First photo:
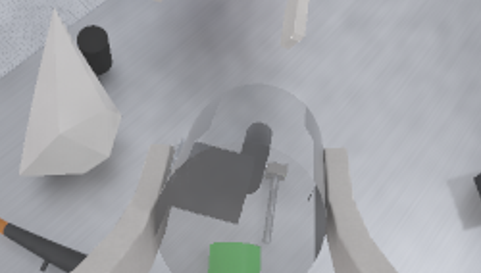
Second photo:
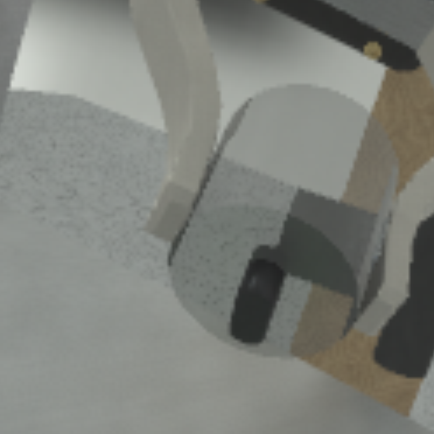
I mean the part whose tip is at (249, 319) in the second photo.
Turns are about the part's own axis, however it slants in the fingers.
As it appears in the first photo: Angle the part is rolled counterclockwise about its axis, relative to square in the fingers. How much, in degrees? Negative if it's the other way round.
-14
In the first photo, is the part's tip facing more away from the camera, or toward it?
away
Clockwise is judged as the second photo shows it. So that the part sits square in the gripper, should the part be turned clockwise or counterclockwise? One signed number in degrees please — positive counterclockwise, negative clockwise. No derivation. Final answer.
-14
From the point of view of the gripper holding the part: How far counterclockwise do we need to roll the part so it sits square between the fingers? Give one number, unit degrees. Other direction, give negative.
14
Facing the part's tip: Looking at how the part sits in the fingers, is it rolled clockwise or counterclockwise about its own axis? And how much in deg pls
14° counterclockwise
